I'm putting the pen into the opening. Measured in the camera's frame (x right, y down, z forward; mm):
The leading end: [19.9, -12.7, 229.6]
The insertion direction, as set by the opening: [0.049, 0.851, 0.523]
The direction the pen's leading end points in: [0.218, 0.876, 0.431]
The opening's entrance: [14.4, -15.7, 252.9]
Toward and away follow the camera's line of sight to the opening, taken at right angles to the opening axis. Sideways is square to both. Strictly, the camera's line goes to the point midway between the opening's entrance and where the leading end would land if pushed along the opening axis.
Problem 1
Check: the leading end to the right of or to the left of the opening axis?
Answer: Right
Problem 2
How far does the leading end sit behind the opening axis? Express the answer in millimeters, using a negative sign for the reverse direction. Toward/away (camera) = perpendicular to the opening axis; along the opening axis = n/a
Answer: -21
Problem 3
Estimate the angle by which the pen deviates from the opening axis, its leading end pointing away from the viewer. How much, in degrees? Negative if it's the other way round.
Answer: -5
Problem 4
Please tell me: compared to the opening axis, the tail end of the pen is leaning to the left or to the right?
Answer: Left
